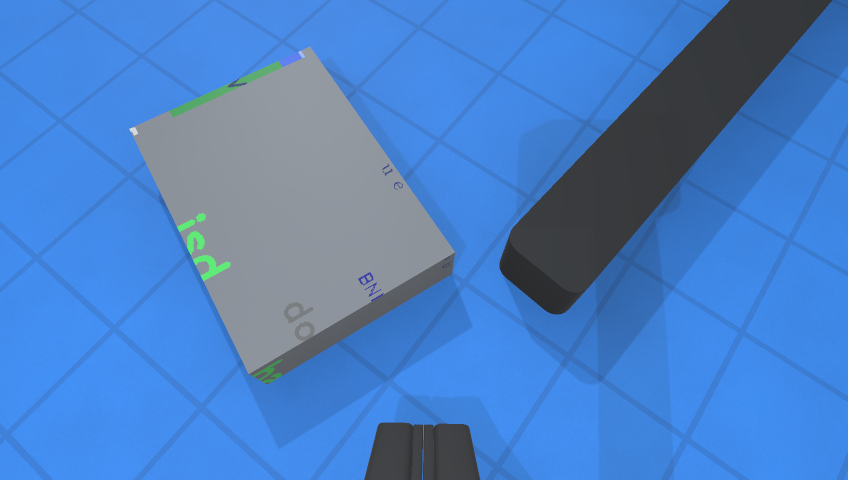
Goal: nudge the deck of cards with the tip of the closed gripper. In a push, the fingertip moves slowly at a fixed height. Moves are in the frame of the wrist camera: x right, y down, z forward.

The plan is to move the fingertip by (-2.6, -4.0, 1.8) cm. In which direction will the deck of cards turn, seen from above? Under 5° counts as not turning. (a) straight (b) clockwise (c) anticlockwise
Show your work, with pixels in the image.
The push goes from (423, 448) to (335, 286).
In the image, it goes mostly up.
The center of mass is at (290, 201). Projected to the push's height, it's at (288, 196).
The push's line passes through the center of mass.
Pushing up, through the center of mass, slides it with almost no turn.
Answer: a

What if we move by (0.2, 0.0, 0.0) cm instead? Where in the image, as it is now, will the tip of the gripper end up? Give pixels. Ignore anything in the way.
(432, 448)

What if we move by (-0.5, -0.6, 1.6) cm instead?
(406, 406)
